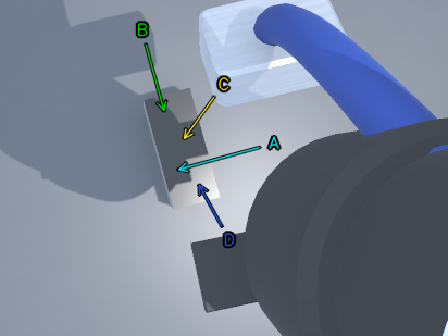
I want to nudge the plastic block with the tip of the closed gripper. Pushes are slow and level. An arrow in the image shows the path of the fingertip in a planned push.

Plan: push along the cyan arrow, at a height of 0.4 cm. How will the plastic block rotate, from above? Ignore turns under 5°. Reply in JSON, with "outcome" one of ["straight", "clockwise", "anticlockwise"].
{"outcome": "clockwise"}
